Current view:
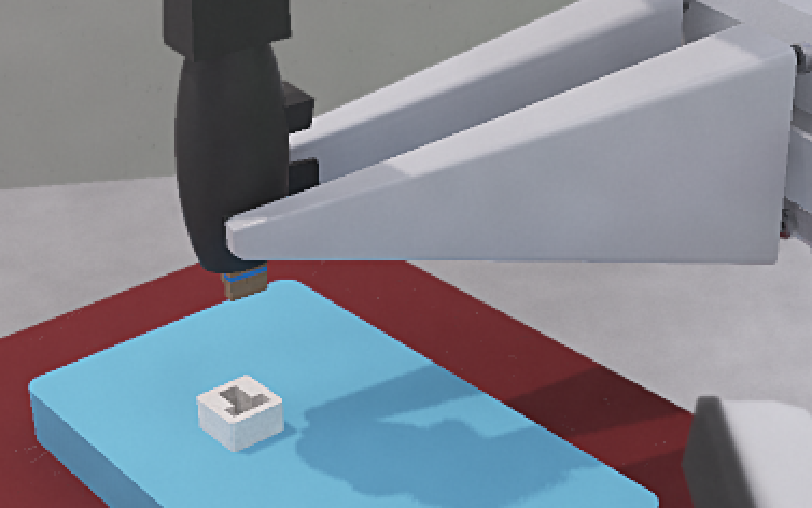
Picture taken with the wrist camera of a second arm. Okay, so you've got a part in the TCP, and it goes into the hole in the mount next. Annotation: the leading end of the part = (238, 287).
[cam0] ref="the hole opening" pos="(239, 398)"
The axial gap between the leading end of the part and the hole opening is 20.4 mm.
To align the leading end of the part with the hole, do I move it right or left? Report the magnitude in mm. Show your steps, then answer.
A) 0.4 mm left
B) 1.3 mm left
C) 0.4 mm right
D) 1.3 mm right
Tip at (238, 287), hole at (239, 398)
Gap along the axis ≈ 20.4 mm
Pushed straight in, it lands at (247, 395)
Its miss has a component of 7.7 px right
Scale that way ≈ 6.09 px/mm
Offset = 7.7 / 6.09 = 1.3 mm
So: B
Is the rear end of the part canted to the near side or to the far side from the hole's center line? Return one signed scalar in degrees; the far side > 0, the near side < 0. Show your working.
Tip at (238, 287)
30 mm back along its center line: (230, 114)
If it were straight, that would be at (225, 111)
The difference has a component of 2.7 px to the near side
At about 2.56 px/mm, that's 2.7 / 2.56 = 1.1 mm
Its rear end leans asin(1.1 / 30) = 2° that way, so its tip points to the far side
So: -2
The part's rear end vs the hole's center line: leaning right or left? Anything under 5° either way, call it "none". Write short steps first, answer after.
Tip at (238, 287)
30 mm back along its center line: (230, 114)
If it were straight, that would be at (225, 111)
The difference has a component of 4.9 px right
At about 6.72 px/mm, that's 4.9 / 6.72 = 0.7 mm
Its rear end leans asin(0.7 / 30) = 1° that way, so its tip points left
So: none
